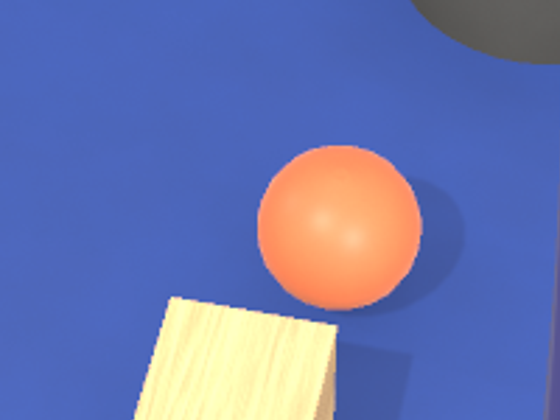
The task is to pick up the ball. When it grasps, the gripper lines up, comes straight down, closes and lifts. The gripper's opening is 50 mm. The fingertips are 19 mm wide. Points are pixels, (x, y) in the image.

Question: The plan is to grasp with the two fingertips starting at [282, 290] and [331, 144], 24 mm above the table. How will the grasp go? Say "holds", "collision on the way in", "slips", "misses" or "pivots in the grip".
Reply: holds
